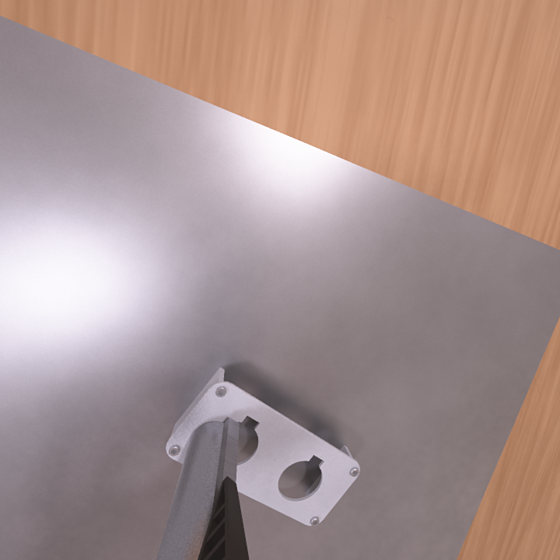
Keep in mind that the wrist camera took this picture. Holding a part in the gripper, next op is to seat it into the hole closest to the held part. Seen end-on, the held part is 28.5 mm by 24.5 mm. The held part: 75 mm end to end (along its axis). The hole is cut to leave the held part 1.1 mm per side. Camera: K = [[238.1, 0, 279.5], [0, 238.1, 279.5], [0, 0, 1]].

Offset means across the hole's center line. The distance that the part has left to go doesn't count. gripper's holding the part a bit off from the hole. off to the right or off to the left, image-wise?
to the left
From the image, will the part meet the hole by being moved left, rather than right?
No
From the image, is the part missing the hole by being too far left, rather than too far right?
Yes
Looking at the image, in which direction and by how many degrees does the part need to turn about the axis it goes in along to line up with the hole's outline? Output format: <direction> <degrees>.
counterclockwise 2
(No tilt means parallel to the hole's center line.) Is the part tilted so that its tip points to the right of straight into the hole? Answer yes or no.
yes
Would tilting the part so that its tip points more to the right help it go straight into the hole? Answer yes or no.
no
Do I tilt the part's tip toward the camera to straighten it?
No.
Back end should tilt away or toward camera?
toward
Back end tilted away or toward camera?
away
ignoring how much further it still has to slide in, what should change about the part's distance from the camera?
make it farther
